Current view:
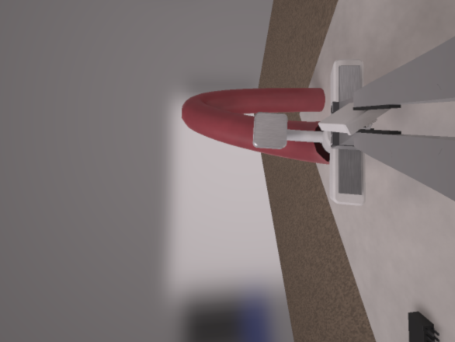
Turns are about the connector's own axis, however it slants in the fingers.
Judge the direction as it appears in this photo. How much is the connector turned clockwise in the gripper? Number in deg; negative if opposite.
-30
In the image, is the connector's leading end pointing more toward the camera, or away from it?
Away
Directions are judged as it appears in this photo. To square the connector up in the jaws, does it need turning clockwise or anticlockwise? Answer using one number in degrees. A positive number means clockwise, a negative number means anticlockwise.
+30
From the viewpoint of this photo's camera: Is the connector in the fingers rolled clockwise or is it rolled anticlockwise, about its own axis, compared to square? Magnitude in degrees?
Anticlockwise, 30 degrees
